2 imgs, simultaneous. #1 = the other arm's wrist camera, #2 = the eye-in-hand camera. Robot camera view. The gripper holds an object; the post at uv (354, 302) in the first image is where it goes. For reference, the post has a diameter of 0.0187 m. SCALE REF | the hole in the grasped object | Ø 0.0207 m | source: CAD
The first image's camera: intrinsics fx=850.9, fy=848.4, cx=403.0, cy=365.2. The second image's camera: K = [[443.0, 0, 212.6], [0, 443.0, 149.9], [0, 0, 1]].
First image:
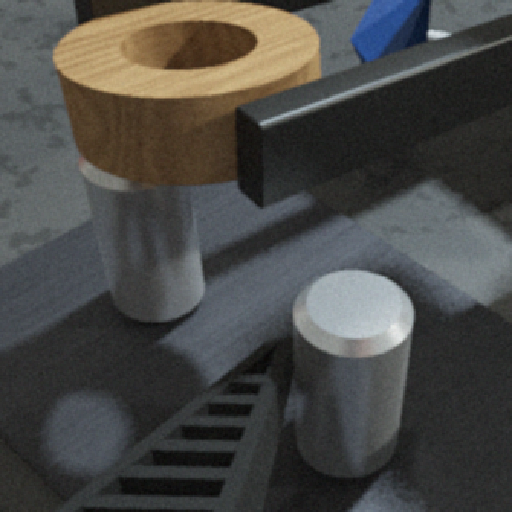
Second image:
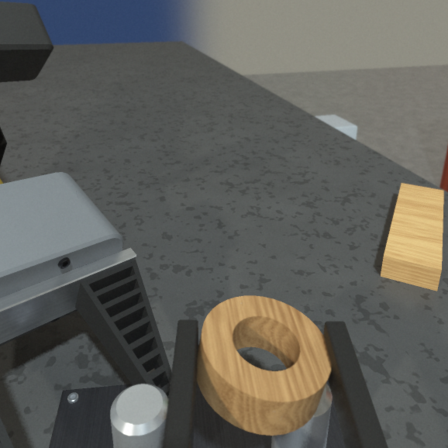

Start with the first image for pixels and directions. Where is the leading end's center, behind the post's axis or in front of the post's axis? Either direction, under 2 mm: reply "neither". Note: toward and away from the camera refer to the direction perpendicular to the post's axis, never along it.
Behind

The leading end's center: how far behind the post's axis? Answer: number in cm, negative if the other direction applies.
2.97

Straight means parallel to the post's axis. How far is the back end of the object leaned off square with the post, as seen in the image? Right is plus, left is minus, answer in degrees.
-3°

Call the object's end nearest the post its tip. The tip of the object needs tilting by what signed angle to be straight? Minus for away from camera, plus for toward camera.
-9°

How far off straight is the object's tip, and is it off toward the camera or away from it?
9°, toward the camera

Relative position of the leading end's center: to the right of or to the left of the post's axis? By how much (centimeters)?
Left, 2.27 cm

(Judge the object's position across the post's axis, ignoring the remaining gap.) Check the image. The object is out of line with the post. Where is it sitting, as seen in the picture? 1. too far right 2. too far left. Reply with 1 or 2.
2

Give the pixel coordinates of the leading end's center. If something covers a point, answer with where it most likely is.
[202, 127]

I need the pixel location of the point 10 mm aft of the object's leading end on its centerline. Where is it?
[192, 66]

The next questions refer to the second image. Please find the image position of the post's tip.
[139, 403]

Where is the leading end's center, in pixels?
[257, 373]

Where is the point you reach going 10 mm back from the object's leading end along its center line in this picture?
[263, 350]

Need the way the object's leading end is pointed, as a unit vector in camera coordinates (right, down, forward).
[-0.15, 0.91, 0.39]

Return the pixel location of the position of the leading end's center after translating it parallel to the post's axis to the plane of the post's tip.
[256, 400]

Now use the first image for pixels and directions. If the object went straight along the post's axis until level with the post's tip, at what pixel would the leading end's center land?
[208, 184]

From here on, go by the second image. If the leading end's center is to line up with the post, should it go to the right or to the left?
Left

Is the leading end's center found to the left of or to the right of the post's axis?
Right
